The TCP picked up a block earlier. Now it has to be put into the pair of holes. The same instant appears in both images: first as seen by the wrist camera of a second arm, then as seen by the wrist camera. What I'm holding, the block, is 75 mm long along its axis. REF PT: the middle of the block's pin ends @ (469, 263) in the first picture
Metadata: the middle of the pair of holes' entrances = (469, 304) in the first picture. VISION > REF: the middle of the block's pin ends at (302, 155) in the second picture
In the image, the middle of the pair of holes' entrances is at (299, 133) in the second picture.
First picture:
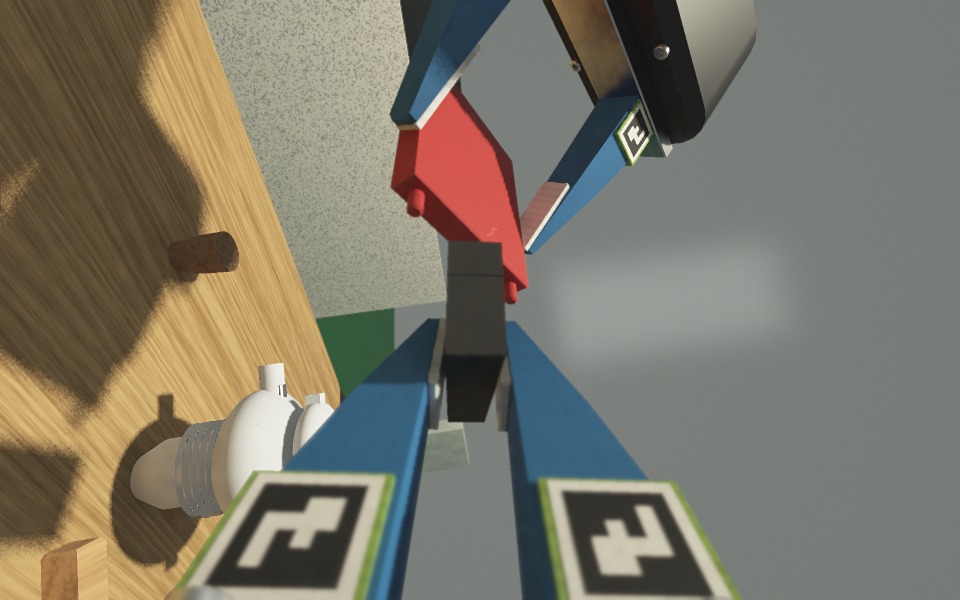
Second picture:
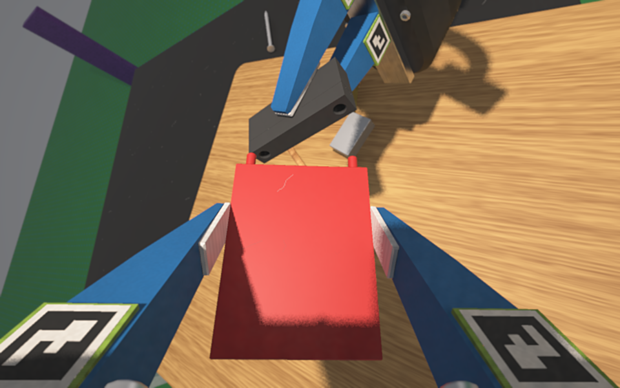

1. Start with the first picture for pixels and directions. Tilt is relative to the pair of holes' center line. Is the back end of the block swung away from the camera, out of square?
Yes
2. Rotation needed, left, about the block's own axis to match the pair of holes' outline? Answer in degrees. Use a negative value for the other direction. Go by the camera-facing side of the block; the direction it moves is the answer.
-38
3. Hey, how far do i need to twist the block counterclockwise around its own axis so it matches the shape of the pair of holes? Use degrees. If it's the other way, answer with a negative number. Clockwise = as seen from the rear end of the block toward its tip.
38
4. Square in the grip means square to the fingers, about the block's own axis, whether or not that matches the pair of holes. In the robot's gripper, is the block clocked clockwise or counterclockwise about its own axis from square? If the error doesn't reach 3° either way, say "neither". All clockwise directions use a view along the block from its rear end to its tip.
neither
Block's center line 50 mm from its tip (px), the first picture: (467, 154)
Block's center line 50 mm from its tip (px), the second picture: (299, 276)
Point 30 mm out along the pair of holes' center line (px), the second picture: (306, 190)
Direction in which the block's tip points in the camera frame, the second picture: [0.01, -0.92, 0.40]
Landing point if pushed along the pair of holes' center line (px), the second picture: (299, 133)
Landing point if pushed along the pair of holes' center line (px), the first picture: (469, 304)
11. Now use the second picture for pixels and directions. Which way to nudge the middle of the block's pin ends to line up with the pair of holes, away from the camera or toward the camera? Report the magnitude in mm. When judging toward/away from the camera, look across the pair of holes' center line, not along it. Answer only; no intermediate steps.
Toward, 0.1 mm
